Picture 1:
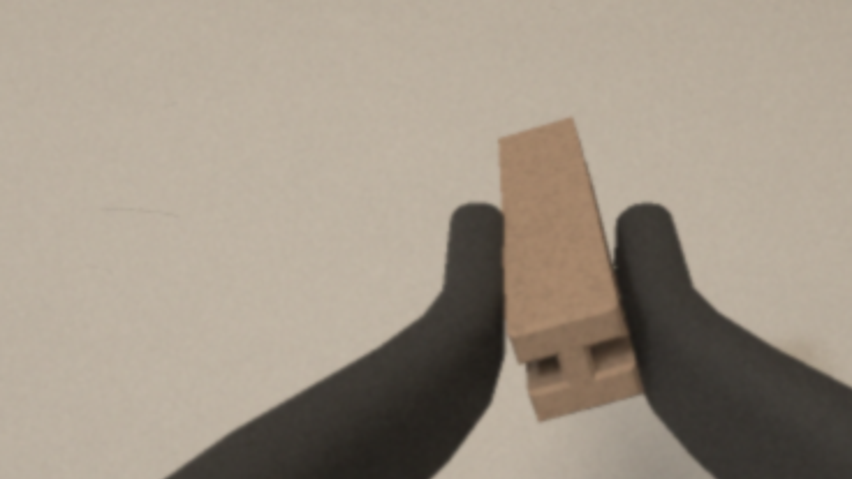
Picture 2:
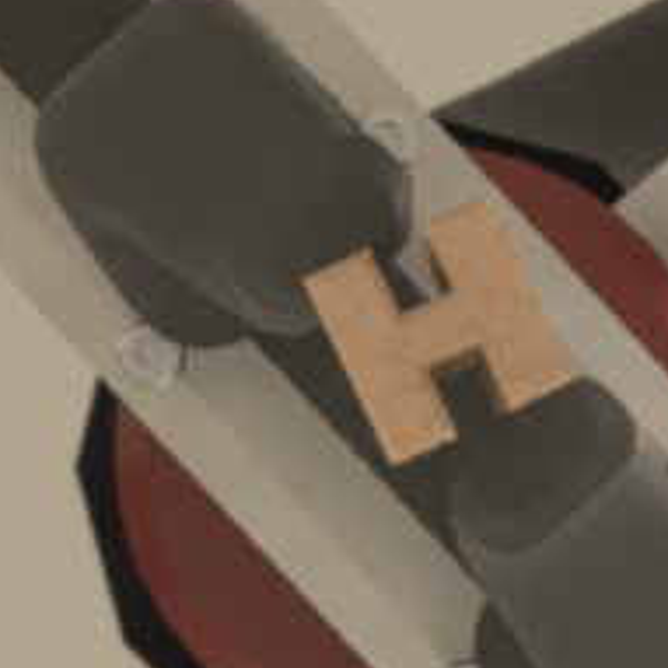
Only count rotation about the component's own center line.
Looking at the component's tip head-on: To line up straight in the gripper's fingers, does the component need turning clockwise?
No
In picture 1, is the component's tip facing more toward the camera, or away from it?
Away
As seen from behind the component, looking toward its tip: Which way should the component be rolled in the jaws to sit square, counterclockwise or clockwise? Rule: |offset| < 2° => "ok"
Clockwise
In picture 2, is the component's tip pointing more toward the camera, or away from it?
Toward
